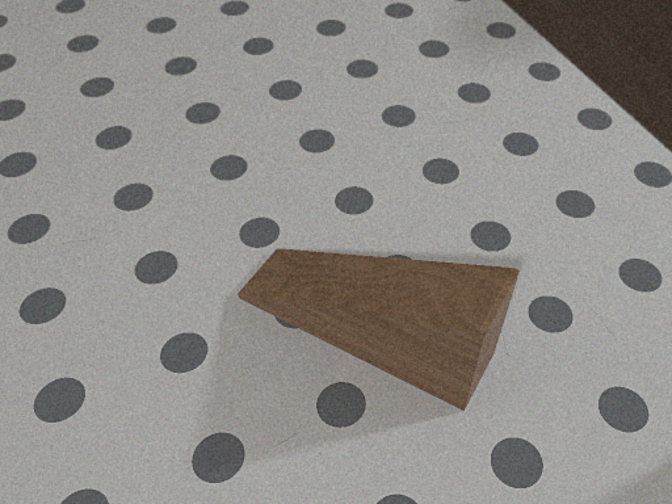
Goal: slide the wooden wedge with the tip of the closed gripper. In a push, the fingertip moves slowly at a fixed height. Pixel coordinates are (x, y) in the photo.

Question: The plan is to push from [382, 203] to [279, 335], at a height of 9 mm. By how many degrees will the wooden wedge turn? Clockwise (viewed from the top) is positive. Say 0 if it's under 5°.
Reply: -42
